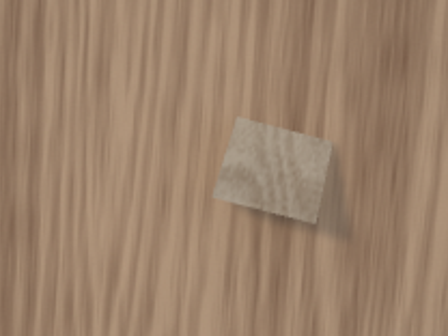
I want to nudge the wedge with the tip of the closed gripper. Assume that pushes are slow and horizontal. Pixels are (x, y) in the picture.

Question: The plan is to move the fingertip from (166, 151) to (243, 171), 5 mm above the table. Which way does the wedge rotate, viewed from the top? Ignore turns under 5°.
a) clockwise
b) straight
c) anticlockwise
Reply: b
